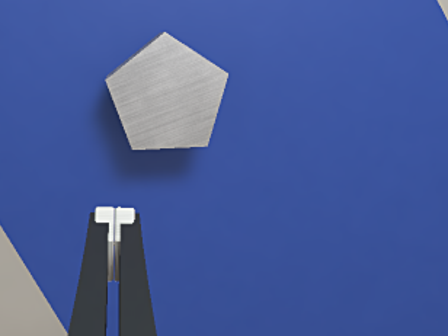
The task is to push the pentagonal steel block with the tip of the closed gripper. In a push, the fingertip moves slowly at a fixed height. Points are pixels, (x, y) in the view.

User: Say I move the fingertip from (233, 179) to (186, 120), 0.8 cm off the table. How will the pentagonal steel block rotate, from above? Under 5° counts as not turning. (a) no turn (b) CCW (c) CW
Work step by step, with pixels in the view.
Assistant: In the view, it goes mostly up.
The center of mass is at (164, 93).
The push's line passes through the center of mass.
Pushing up, through the center of mass, slides it with almost no turn.
Answer: a
